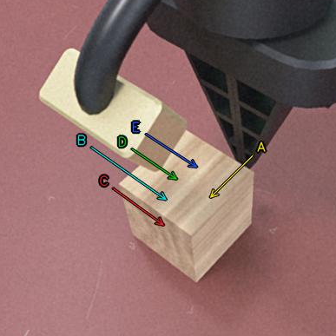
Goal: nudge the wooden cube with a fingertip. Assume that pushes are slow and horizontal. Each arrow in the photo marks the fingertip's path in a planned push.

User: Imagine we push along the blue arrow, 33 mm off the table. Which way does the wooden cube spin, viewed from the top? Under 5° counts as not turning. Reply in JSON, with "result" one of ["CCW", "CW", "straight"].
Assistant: {"result": "CW"}
